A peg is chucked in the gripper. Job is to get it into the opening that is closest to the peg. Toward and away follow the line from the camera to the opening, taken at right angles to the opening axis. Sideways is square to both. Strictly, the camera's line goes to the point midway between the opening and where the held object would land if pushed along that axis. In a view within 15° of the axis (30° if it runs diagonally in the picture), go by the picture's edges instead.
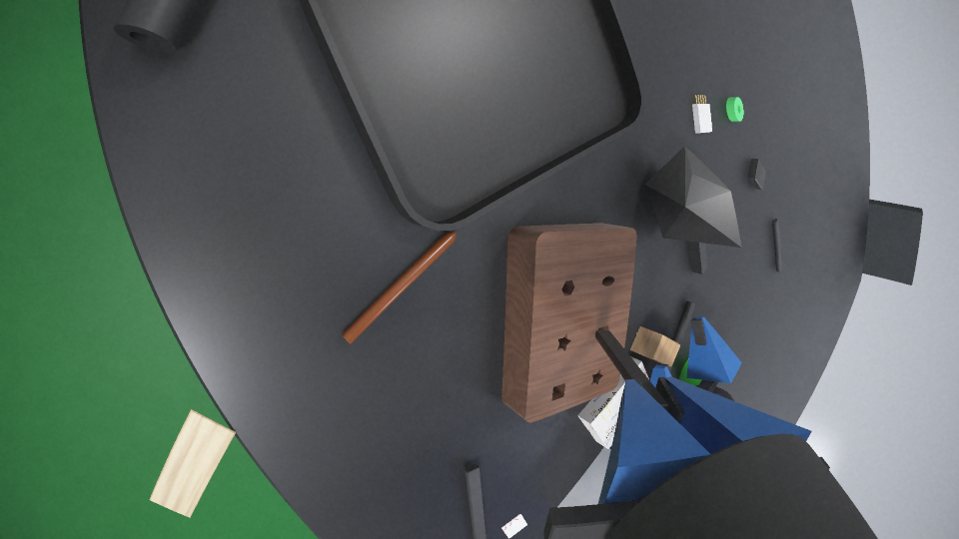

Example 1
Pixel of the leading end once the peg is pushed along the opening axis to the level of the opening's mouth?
(598, 332)

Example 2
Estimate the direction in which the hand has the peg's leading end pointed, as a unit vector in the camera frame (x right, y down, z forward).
[0.01, -0.22, 0.97]

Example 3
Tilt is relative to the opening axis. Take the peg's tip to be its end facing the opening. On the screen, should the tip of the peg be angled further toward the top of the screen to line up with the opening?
No

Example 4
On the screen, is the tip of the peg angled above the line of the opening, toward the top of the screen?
Yes

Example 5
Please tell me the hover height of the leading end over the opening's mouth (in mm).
2.7

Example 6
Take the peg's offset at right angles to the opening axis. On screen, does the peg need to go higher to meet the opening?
Yes

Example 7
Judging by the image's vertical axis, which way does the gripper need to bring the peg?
Up

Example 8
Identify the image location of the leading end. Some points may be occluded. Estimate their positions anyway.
(602, 334)

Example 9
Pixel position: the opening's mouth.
(603, 331)

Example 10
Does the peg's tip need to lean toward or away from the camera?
It needs to lean toward the camera.

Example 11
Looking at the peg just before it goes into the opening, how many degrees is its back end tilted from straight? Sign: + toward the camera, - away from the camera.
+27°

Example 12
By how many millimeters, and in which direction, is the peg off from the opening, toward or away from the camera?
3.3 mm toward the camera

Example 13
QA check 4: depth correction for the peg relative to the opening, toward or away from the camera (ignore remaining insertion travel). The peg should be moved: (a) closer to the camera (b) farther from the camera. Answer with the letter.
b

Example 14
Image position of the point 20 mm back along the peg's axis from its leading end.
(615, 350)
